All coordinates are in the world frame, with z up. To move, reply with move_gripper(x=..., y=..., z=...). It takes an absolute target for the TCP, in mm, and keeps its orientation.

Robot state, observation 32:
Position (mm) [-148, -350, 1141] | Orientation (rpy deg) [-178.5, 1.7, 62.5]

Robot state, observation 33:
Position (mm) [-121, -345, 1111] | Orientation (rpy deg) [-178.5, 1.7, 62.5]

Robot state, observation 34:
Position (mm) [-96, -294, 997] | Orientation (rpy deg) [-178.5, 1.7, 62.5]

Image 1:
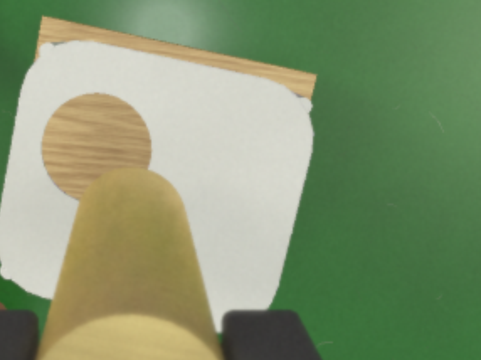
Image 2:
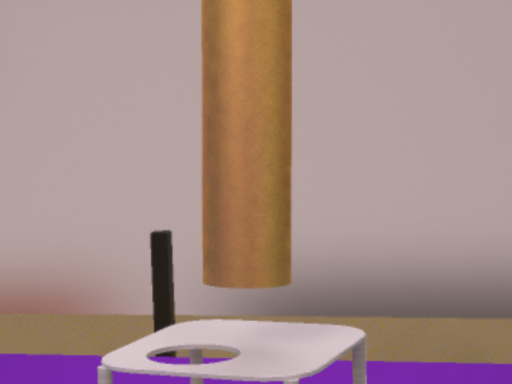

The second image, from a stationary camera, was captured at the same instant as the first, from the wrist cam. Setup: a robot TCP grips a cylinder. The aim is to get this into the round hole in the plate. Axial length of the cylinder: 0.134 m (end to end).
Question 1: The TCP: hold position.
move_gripper(x=-96, y=-294, z=997)
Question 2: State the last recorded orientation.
[-178.5, 1.7, 62.5]
